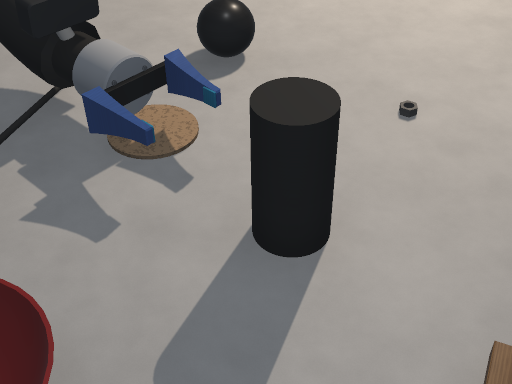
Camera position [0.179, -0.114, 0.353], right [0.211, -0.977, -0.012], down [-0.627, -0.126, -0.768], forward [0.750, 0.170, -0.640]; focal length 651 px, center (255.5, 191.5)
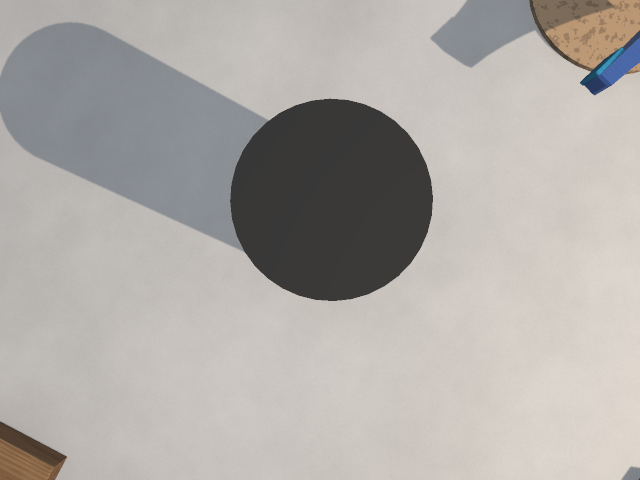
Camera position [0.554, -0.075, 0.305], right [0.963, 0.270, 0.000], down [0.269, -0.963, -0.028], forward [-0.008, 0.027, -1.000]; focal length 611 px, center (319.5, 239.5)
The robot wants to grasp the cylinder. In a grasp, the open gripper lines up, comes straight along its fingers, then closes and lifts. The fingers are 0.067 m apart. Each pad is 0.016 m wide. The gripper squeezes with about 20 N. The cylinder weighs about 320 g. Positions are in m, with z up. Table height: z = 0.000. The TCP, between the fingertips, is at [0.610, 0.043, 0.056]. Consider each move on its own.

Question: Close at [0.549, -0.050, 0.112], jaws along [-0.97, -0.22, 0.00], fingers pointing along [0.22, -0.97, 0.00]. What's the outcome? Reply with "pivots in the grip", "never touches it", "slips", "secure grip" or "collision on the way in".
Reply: secure grip

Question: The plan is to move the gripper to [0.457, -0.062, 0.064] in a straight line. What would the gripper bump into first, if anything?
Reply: The cylinder

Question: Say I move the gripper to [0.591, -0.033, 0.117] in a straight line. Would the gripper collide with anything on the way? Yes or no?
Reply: No

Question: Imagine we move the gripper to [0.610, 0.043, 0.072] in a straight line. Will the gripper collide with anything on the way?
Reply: No.
